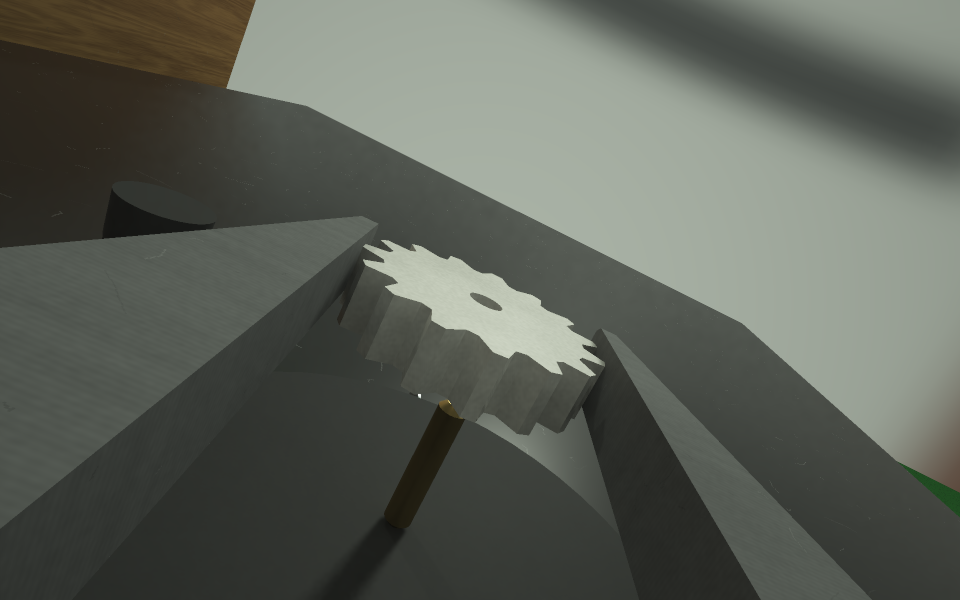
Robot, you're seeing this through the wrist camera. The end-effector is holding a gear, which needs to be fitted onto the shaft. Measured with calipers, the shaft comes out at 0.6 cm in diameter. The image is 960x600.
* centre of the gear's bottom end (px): [459, 354]
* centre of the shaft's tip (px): [456, 403]
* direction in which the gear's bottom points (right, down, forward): [-0.43, 0.87, 0.26]
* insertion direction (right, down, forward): [-0.43, 0.87, 0.26]
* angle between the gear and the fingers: 90.0°
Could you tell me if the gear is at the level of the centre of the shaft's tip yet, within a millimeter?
no
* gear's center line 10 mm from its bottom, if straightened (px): [484, 305]
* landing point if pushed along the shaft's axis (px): [431, 410]
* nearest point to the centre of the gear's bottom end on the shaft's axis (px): [482, 351]
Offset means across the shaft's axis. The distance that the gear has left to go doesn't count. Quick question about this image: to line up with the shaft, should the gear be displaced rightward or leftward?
It should be displaced rightward.
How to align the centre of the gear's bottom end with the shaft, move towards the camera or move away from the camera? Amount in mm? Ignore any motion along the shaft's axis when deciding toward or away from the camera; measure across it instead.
7.2 mm away
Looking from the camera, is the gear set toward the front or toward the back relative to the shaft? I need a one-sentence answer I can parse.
It is set toward the front.
